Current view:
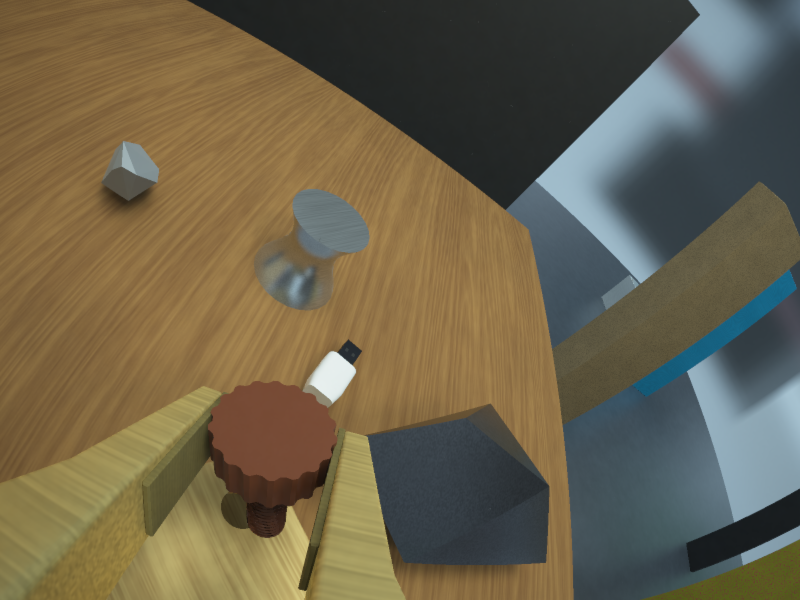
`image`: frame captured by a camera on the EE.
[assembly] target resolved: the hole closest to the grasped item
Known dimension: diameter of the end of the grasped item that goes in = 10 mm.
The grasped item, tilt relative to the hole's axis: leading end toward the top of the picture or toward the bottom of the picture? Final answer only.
down

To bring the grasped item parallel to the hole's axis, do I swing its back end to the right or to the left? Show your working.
Leading end at (265, 521)
30 mm back along its center line: (270, 455)
If it were straight, that would be at (314, 500)
The difference has a component of 45.4 px to the left
At about 4.85 px/mm, that's 45.4 / 4.85 = 9.4 mm
Its back end leans asin(9.4 / 30) = 18° that way, so its leading end points to the right
Answer: right

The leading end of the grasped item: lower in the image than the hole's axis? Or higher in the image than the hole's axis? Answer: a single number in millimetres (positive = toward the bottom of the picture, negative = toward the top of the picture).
3.0
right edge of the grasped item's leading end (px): (284, 523)
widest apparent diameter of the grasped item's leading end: 38 px
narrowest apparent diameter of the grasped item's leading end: 32 px
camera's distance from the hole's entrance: 11.5 cm
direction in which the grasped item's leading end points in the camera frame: [-0.26, 0.84, 0.48]
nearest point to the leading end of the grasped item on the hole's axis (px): (246, 505)
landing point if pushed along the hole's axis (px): (259, 524)
